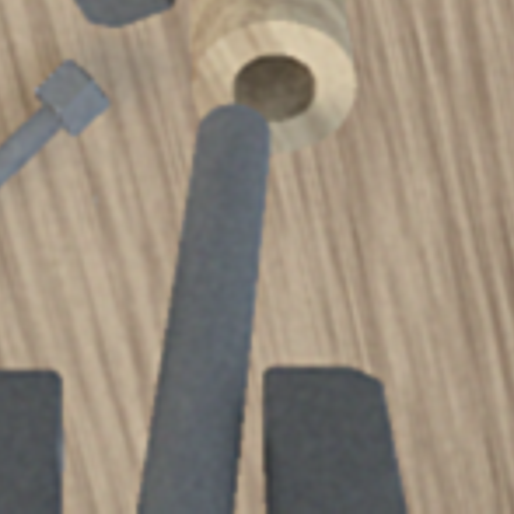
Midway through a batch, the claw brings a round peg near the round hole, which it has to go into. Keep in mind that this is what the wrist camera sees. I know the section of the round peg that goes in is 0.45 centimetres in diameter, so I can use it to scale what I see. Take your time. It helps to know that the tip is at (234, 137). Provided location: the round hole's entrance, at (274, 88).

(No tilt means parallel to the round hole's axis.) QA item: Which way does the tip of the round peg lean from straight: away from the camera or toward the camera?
The tip leans 10° away from the camera.
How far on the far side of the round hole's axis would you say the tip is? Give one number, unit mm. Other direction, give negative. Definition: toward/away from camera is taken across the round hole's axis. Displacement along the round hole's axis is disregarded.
1.9
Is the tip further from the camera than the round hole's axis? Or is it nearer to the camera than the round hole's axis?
Further
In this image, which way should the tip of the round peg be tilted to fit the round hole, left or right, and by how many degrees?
Left, 5 degrees
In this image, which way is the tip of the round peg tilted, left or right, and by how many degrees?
Right, 5 degrees
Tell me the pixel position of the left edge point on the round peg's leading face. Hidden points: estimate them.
(196, 138)
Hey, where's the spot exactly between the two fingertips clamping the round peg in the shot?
(162, 409)
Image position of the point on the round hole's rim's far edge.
(276, 122)
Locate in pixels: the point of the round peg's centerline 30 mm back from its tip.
(192, 456)
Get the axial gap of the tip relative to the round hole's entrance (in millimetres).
2.0 mm
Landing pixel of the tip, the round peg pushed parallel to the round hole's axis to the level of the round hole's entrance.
(232, 115)
